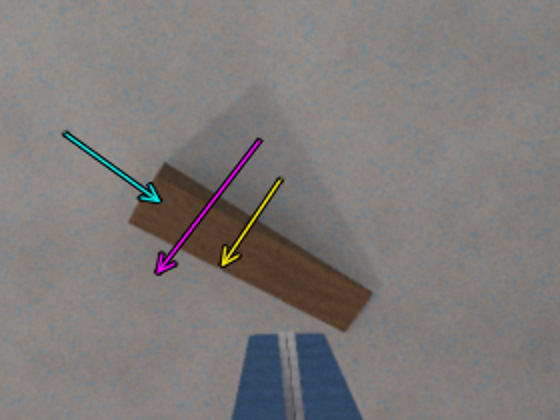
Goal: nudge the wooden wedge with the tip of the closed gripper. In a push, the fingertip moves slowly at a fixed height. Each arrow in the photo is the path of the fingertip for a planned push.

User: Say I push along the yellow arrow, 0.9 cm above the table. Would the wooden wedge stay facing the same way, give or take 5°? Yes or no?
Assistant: No
